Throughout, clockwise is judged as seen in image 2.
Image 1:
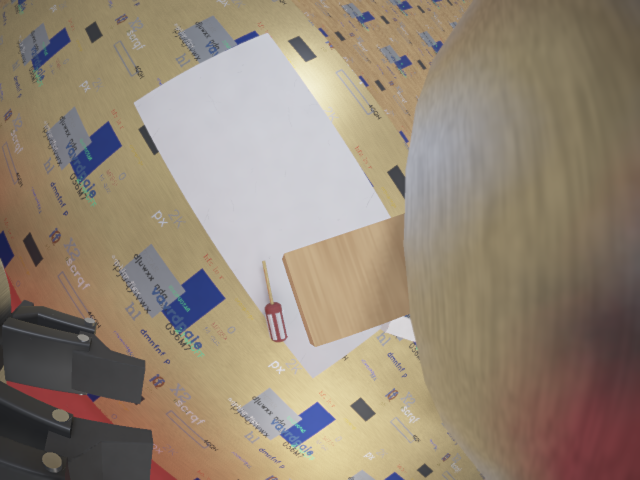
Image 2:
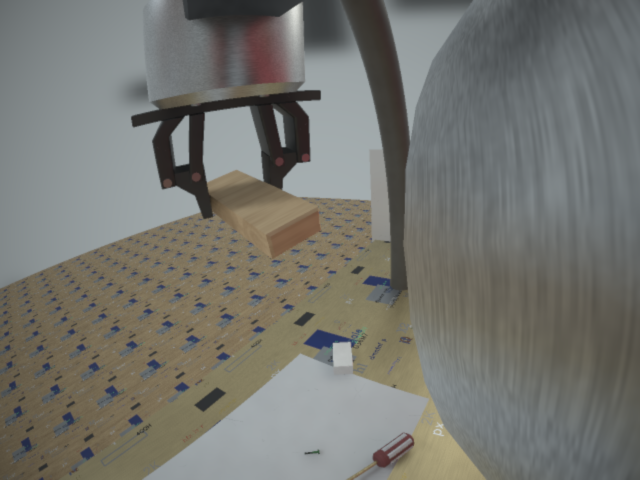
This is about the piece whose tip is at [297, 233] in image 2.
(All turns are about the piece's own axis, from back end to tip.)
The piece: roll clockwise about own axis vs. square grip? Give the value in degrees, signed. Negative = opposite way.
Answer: -7.2

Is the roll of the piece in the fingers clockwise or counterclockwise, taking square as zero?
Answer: Counterclockwise
